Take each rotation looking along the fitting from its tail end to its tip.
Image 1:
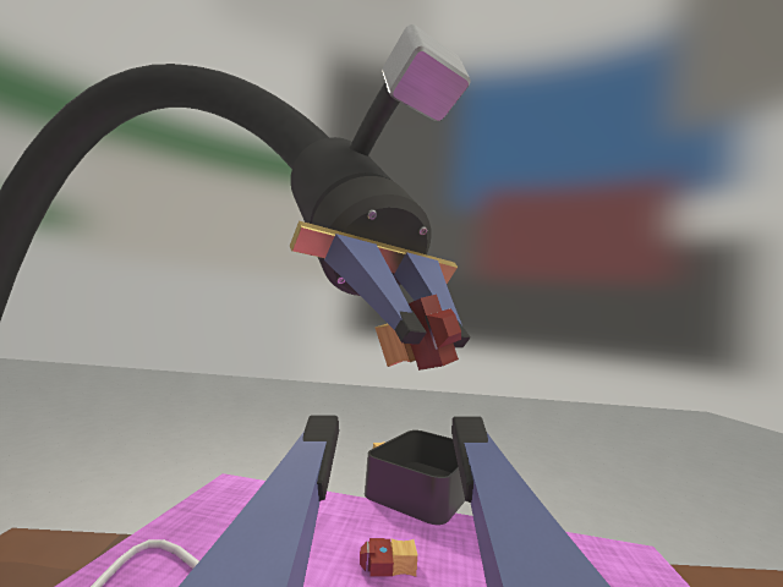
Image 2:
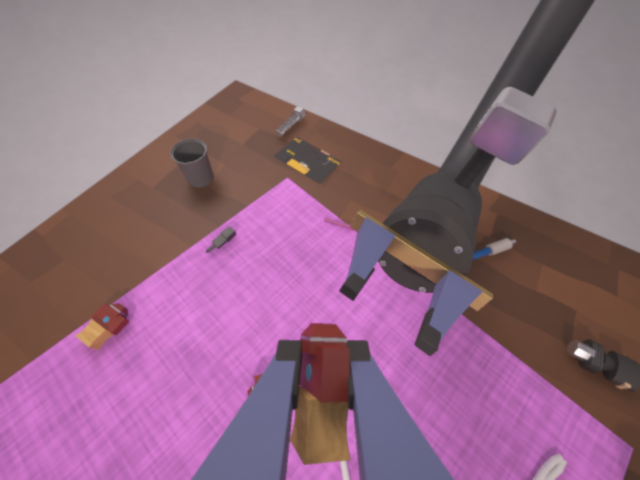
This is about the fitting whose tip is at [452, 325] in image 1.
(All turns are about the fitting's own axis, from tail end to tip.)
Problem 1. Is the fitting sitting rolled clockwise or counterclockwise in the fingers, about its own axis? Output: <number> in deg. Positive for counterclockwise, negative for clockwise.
-19
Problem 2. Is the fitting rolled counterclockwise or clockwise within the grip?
clockwise
